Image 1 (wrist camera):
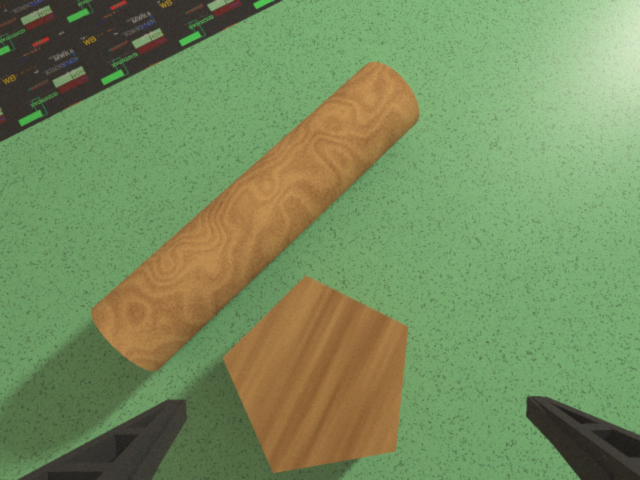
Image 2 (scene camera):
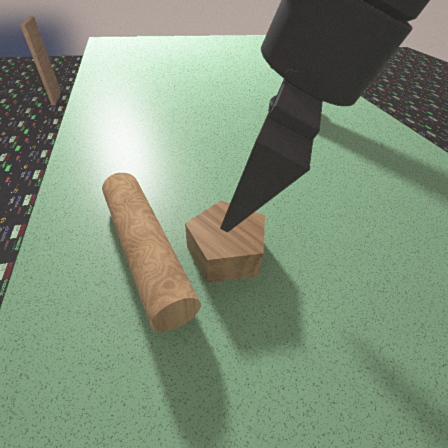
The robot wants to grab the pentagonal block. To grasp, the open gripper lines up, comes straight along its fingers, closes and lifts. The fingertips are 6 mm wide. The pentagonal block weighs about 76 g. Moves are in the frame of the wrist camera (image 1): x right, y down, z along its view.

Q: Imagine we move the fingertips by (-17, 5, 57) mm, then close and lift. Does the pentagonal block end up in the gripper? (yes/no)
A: yes

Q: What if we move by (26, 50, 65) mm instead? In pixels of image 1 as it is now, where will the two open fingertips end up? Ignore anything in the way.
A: (291, 461) and (512, 459)
